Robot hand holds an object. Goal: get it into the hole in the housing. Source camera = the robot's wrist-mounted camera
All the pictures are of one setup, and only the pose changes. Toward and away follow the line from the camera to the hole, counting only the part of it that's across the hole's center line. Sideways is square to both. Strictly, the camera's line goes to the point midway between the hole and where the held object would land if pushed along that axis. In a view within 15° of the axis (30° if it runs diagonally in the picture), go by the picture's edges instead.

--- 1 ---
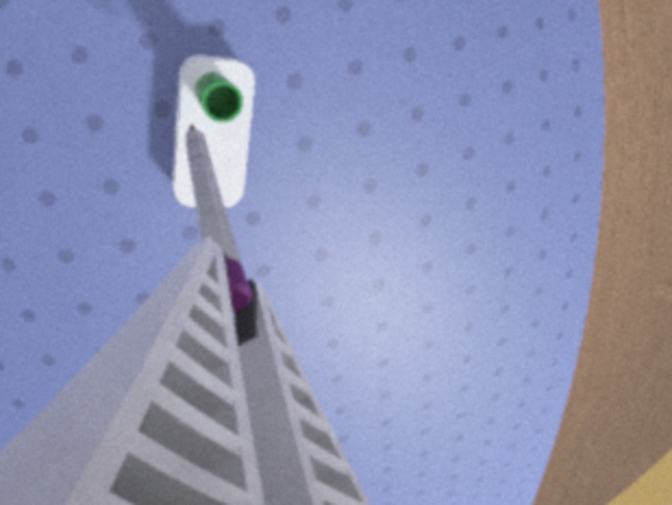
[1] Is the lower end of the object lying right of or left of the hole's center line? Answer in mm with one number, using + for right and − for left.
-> -14
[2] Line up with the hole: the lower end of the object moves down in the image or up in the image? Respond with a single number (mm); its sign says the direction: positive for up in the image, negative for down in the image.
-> +9
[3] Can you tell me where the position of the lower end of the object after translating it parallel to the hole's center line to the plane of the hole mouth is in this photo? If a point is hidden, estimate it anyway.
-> (191, 123)

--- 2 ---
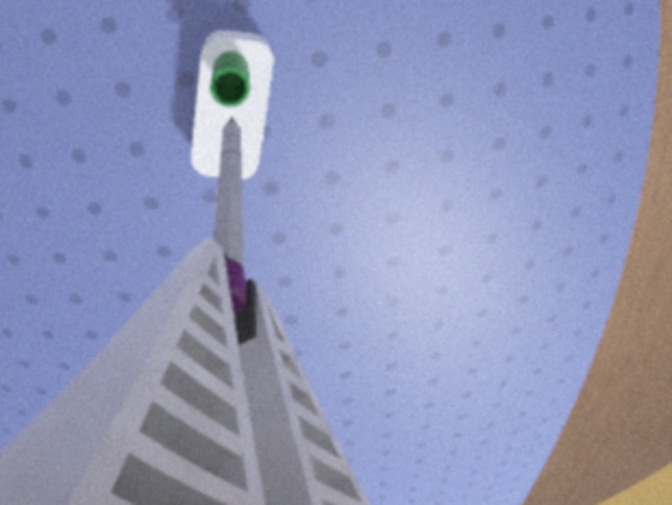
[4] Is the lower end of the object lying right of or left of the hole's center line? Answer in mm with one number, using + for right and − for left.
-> +1
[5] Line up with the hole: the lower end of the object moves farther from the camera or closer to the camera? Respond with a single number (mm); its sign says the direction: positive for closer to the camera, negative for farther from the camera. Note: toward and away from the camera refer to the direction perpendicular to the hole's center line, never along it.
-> +10
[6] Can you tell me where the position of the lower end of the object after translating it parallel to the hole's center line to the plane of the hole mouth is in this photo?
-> (232, 109)

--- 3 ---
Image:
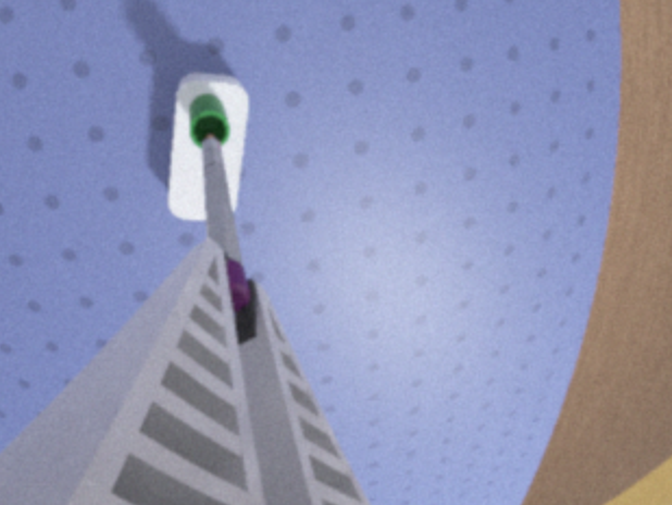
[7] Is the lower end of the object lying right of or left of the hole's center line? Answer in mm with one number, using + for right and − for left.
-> 0
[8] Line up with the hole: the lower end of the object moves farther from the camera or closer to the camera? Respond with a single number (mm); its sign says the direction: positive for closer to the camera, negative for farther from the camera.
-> 0
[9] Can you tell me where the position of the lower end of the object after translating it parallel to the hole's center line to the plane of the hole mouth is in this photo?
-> (209, 131)

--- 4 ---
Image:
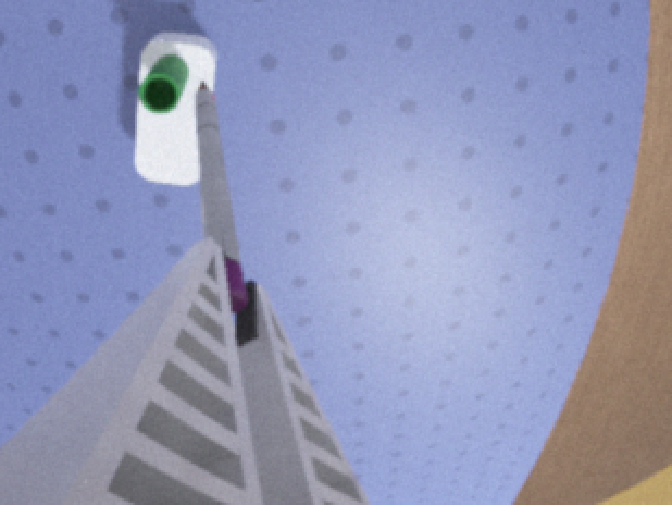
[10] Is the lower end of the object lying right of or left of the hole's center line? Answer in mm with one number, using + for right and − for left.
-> +14
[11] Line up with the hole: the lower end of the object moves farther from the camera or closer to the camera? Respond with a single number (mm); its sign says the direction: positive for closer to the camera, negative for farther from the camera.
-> -14
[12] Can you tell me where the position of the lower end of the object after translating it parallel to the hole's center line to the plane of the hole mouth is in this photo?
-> (202, 79)

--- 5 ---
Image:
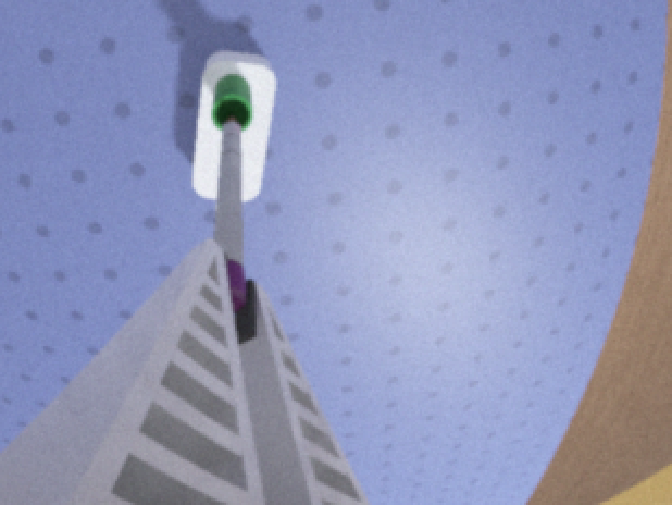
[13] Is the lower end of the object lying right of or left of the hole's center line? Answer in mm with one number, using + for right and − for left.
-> 0
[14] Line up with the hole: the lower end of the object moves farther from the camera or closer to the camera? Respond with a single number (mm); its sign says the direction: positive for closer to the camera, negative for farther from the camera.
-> 0
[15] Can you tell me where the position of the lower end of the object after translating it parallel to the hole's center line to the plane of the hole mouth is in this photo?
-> (232, 115)
